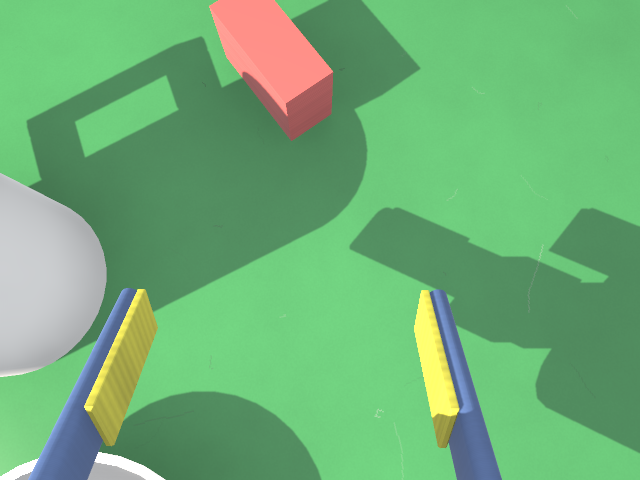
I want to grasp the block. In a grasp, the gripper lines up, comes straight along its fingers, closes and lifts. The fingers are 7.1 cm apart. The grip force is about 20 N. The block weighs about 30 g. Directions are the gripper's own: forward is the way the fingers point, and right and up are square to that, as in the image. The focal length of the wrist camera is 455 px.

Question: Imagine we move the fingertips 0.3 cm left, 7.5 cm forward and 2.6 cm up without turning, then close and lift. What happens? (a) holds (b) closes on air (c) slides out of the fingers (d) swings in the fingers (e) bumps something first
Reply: c

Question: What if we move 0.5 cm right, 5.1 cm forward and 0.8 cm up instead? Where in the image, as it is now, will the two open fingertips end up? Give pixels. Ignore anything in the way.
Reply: (205, 185) and (410, 185)

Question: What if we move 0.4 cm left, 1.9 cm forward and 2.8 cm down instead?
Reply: (174, 324) and (384, 325)
